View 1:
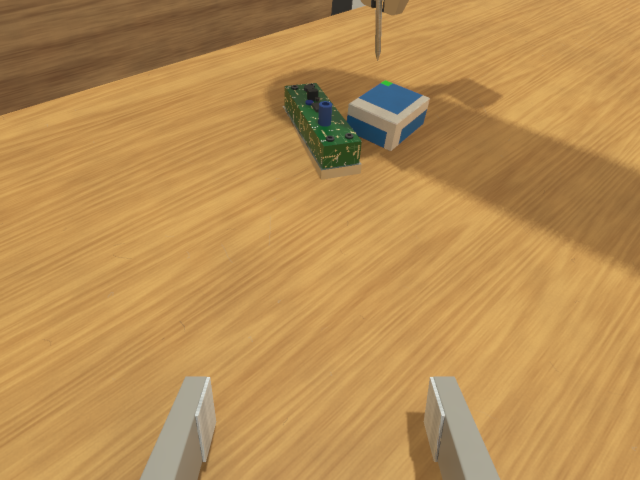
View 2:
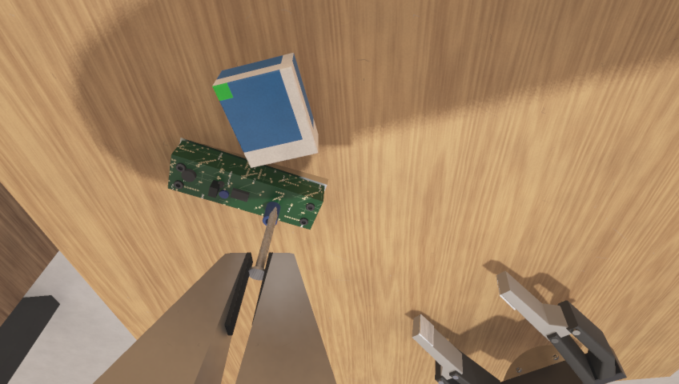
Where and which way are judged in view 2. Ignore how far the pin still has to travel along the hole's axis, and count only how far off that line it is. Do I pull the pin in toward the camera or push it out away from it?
Push it out away from the camera, 29.6 mm.
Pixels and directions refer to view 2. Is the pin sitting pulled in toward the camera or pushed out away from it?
Pulled in toward the camera, 29.6 mm.
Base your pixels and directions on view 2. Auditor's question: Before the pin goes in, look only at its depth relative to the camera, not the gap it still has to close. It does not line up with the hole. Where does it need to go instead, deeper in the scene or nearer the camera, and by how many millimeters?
Deeper in the scene, 29.6 mm
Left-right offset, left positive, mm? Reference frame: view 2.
-1.0 mm
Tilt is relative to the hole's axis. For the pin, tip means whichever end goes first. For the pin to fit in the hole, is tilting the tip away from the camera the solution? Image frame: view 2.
Yes
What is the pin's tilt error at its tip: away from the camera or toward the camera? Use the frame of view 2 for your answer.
The tip is off by 7° toward the camera.
